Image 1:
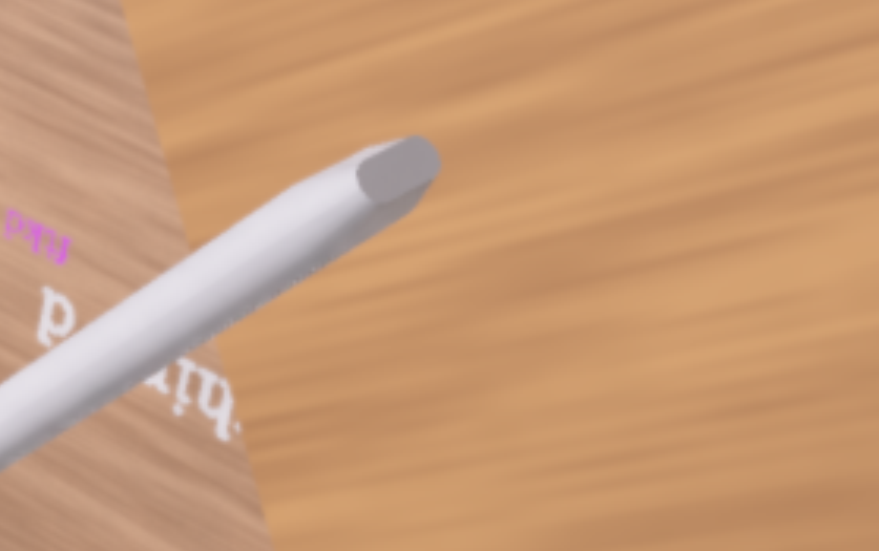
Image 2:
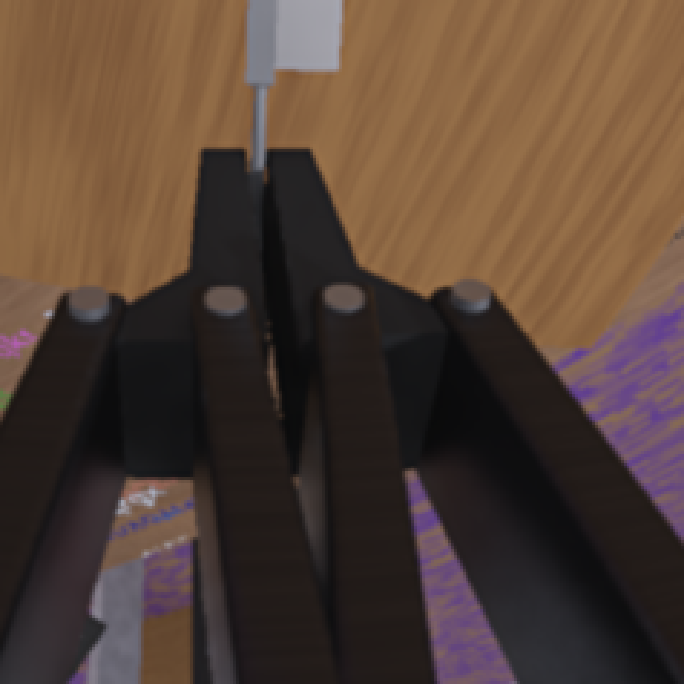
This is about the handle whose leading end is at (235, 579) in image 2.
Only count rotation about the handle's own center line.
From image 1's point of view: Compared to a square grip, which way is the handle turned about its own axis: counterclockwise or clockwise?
Counterclockwise

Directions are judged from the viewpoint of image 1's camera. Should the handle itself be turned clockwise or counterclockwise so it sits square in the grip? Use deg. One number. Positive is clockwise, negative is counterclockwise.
6
